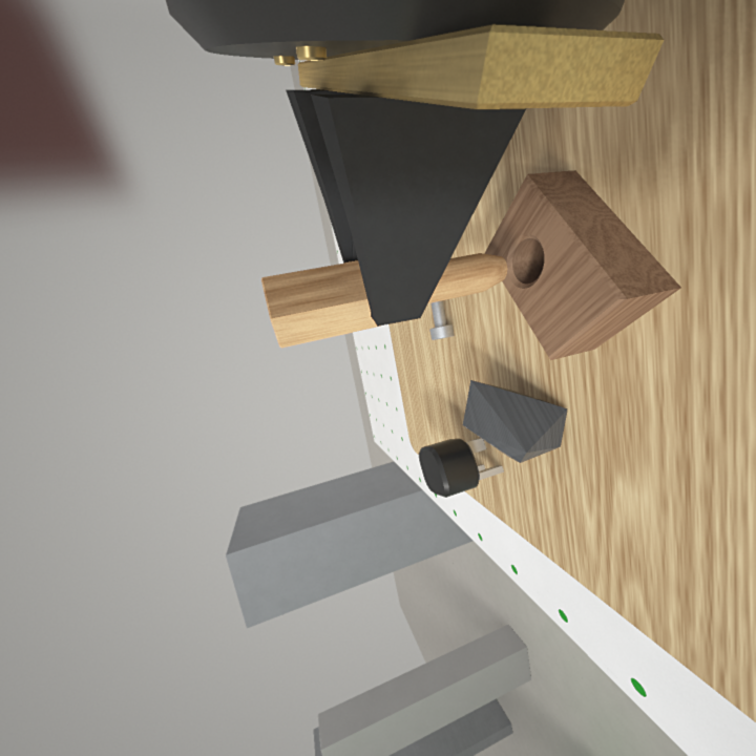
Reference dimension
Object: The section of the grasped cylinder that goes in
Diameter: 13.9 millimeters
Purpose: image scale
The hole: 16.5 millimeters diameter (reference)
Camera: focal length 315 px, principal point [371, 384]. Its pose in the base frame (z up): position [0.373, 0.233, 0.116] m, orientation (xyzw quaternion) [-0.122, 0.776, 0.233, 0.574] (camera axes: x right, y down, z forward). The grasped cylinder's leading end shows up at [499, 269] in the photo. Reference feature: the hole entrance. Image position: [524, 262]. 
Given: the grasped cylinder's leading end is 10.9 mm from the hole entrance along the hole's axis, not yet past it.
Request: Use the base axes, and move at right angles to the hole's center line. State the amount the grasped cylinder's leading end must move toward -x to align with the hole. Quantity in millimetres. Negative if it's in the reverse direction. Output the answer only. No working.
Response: 0.0
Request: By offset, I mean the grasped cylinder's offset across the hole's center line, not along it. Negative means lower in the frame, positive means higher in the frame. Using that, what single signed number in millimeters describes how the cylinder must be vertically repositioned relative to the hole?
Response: +1.1 mm
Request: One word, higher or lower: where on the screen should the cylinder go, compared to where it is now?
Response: higher
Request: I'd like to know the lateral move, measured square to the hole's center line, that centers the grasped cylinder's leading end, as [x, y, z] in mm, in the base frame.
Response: [0.0, -1.2, 0.0]
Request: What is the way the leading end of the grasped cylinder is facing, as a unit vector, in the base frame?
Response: [-0.02, -0.04, -1.00]
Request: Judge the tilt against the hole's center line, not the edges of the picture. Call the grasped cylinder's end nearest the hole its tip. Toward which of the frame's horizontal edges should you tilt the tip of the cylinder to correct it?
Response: Toward the bottom edge
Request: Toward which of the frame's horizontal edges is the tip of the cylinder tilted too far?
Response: Toward the top edge
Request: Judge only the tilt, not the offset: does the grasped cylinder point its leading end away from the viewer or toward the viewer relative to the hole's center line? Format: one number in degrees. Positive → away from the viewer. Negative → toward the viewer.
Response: -2
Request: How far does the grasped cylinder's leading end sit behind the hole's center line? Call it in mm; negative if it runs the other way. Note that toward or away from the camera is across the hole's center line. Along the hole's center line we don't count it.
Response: 0.3
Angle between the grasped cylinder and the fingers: 92°
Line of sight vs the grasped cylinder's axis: 54°
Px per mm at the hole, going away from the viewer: 2.0
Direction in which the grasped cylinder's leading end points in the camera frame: [0.95, -0.24, 0.20]
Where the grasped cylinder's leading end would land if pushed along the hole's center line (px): [523, 265]
